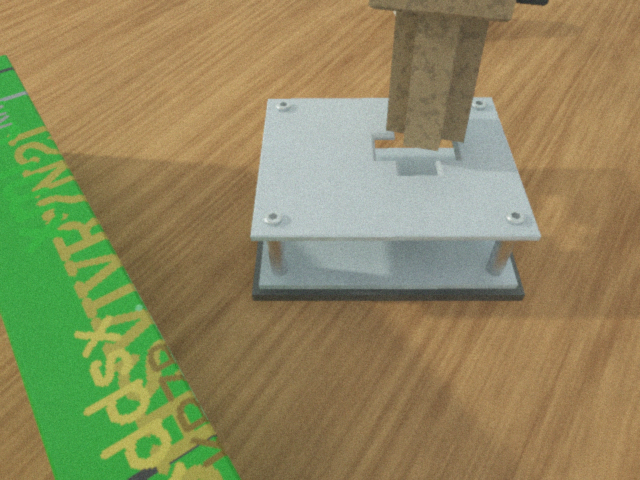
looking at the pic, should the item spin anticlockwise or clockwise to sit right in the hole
anticlockwise

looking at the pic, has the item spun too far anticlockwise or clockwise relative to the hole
clockwise

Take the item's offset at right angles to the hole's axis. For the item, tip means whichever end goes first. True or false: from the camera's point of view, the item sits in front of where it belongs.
False

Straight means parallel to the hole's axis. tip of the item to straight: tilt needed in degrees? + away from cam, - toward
+6°

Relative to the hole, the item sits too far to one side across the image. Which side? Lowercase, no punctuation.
right

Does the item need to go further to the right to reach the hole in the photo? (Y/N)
N

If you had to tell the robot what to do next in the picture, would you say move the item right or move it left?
I'd say move it left.
